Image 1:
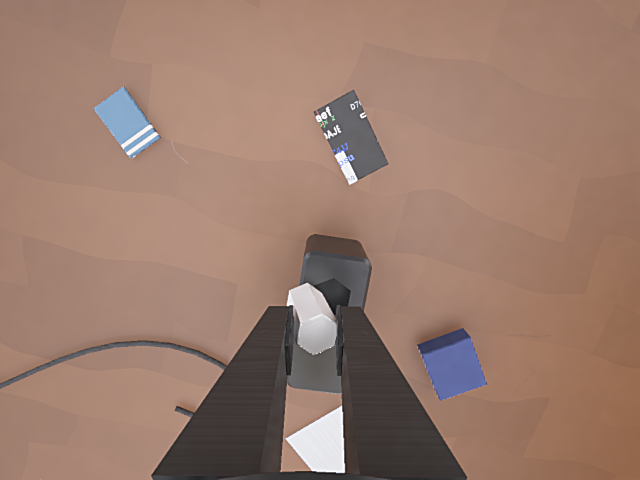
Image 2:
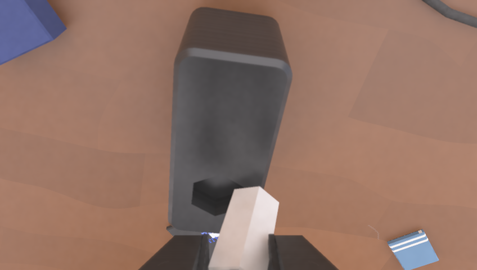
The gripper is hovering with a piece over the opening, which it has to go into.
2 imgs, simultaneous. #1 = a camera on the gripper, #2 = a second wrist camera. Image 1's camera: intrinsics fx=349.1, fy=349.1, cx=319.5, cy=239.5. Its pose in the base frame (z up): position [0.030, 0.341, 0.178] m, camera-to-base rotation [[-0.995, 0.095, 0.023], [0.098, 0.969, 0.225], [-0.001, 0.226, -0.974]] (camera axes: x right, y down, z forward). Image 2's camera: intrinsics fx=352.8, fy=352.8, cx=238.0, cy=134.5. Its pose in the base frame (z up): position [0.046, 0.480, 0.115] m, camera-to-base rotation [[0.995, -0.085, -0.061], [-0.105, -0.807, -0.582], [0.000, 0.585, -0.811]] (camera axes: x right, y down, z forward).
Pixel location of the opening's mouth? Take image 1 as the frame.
[330, 298]
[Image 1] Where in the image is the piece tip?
[304, 300]
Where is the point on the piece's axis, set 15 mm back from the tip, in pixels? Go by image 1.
[310, 316]
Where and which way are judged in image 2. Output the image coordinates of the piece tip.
[254, 204]
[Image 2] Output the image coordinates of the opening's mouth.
[218, 196]
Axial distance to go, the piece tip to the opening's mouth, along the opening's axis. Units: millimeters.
3.1 mm
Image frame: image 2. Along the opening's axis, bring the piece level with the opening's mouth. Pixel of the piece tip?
[253, 197]
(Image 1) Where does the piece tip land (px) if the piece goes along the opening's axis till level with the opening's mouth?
[304, 297]
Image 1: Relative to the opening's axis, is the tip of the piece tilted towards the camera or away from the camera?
towards
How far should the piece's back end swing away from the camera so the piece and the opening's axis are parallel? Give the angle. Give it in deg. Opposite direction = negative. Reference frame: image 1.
-2.1
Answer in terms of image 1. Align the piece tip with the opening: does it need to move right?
yes
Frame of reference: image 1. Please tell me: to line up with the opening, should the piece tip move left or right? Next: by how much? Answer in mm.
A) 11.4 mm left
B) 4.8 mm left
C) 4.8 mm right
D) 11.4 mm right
D
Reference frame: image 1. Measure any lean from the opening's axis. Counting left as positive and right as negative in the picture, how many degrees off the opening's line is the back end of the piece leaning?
-12.5°
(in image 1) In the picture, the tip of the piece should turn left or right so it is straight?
right
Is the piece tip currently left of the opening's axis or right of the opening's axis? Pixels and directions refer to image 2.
right
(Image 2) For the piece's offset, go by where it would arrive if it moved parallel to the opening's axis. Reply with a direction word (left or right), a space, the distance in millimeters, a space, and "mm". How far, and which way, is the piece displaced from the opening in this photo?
right 11.4 mm
